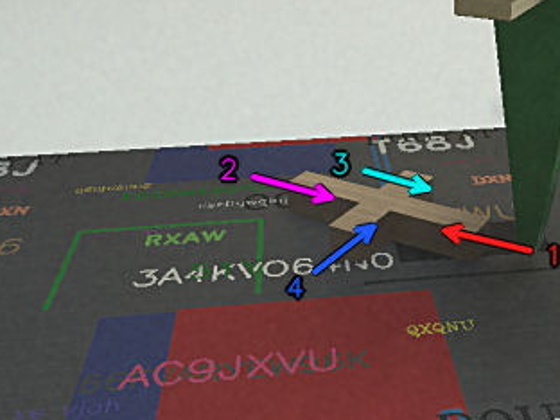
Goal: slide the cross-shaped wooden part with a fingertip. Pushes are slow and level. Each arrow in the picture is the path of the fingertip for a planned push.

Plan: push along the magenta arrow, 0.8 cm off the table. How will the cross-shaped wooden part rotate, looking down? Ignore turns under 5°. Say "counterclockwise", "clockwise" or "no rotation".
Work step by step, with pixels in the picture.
The push goes from [253, 176] to [330, 197].
In the picture, it goes mostly right.
The center of mass is at [384, 214].
The push's line passes through the center of mass.
Pushing right, through the center of mass, slides it with almost no turn.
Answer: no rotation
